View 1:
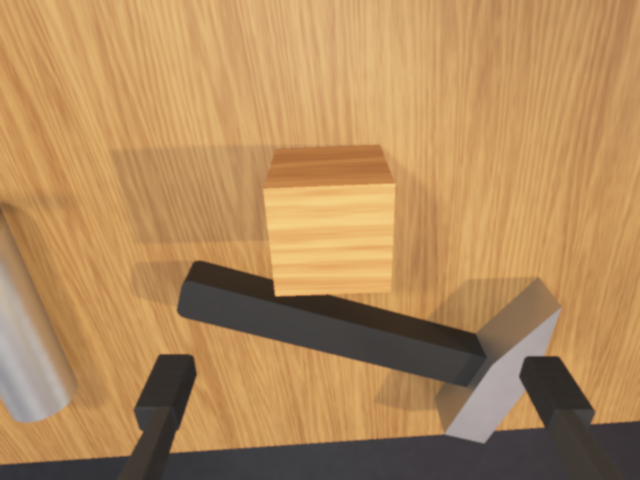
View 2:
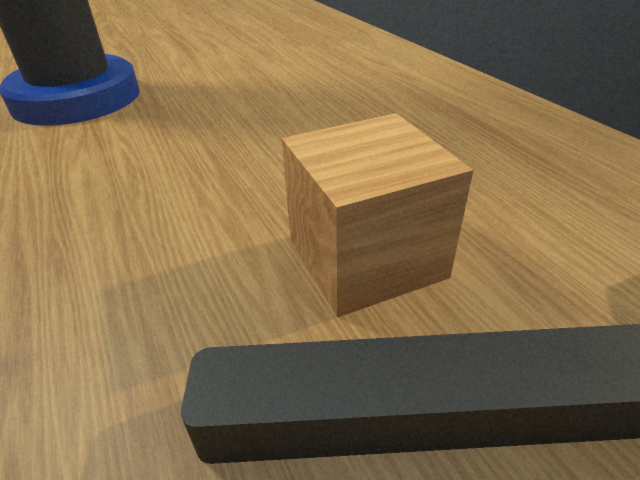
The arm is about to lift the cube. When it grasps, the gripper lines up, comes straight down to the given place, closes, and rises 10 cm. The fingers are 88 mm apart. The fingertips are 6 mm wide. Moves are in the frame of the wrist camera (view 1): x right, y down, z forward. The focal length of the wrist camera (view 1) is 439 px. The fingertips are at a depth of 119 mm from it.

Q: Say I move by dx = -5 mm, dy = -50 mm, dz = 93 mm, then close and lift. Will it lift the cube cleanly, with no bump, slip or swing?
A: Yes

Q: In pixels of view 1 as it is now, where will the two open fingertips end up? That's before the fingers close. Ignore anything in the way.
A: [240, 207] and [423, 208]

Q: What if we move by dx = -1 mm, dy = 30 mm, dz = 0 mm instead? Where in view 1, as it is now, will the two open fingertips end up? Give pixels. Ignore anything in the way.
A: [190, 474] and [515, 476]

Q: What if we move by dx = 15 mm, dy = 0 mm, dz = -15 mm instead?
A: [241, 383] and [614, 385]

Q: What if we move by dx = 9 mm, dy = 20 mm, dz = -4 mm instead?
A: [226, 445] and [562, 447]

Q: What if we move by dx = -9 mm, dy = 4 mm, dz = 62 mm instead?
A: [215, 331] and [428, 332]

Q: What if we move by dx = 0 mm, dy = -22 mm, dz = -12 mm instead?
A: [182, 287] and [543, 289]

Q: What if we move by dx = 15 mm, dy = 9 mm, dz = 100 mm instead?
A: [281, 326] and [458, 327]

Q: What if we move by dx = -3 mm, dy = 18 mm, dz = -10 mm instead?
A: [174, 447] and [528, 449]
